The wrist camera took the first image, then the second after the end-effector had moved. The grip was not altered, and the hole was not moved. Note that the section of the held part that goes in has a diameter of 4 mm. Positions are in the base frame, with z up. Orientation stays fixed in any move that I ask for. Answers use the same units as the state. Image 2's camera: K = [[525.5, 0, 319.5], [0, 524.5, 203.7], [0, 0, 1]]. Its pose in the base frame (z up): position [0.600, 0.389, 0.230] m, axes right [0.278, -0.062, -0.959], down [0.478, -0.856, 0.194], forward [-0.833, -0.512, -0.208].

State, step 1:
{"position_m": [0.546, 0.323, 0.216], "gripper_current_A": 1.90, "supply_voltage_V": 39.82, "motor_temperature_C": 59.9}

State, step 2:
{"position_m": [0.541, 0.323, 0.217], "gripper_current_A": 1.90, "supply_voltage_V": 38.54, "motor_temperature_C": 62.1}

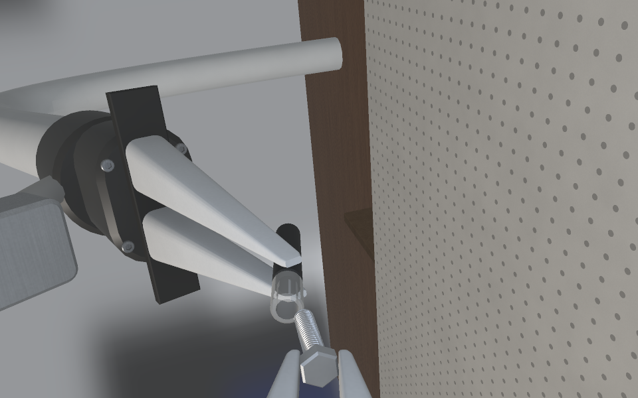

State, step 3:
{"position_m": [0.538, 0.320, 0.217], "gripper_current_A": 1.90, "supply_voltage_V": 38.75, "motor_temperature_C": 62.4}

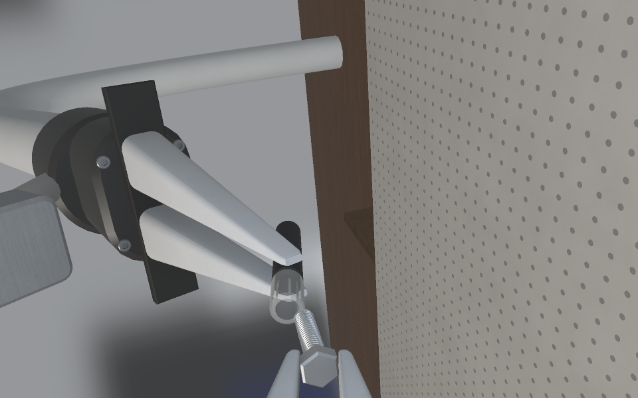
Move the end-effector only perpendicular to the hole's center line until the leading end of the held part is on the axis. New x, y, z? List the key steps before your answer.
Now at [0.538, 0.320, 0.217]
Move by [-0.001, 0.000, 0.003]
x: 0.538 - 0.001 = 0.537
y: 0.320 + 0.000 = 0.320
z: 0.217 + 0.003 = 0.220
Answer: [0.537, 0.320, 0.220]
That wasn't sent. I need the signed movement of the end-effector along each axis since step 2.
[-0.003, -0.003, 0.000]
